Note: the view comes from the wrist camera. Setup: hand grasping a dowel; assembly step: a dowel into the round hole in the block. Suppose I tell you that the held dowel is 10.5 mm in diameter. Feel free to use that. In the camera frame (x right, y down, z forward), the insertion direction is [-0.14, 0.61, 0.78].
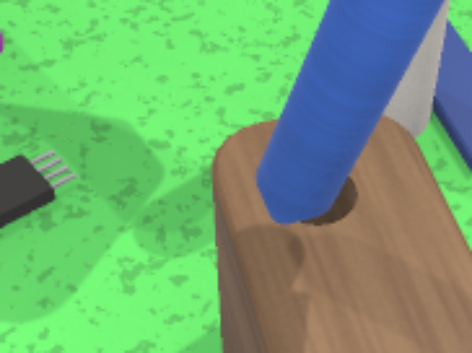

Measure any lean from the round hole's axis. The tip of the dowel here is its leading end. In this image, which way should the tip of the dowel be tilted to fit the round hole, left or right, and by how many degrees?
Right, 15 degrees
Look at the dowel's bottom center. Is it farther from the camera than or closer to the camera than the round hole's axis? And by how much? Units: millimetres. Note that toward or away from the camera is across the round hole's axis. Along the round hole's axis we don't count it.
Closer, 7.5 mm
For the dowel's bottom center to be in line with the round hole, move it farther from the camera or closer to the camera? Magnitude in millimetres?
Farther, 7.5 mm
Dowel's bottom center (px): (282, 213)
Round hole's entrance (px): (315, 192)
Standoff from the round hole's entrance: 4.2 mm
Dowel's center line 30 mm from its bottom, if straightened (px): (288, 35)
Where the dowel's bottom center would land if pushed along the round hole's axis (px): (281, 232)
